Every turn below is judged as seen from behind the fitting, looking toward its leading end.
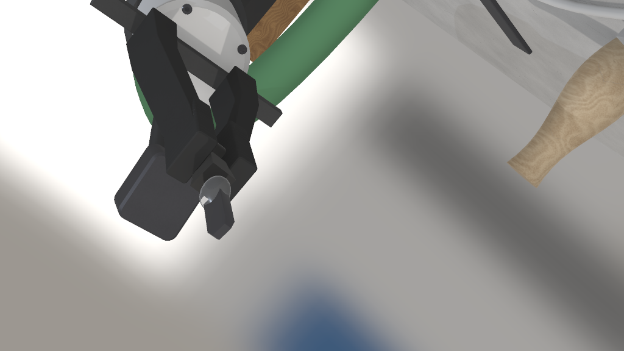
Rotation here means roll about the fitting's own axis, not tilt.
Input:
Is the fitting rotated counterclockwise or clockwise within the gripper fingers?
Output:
Counterclockwise
